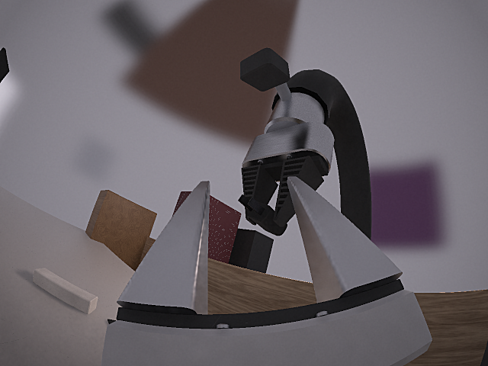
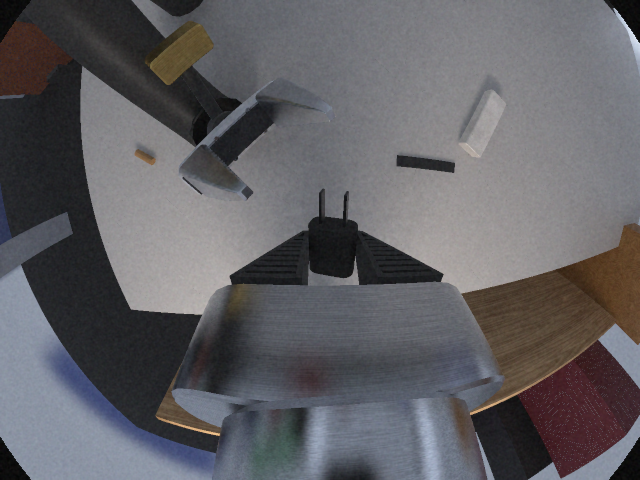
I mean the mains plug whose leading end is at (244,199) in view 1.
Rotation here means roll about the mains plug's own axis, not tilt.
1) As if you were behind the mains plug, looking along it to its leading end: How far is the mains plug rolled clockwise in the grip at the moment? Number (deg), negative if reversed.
-16

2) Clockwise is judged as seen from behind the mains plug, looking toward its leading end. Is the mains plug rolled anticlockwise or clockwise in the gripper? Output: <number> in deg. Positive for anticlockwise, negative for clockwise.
16
